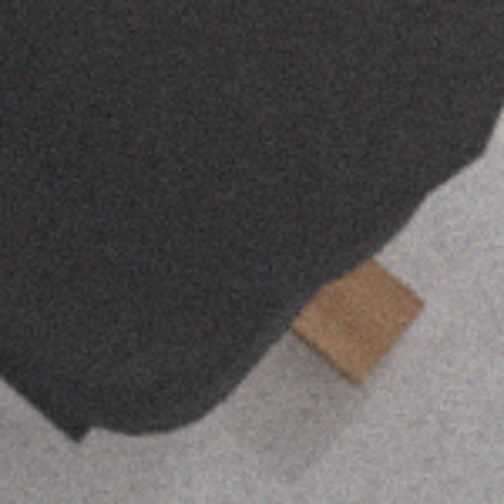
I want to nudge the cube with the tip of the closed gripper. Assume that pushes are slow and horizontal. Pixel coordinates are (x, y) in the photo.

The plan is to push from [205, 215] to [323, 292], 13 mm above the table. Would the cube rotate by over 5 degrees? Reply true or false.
false
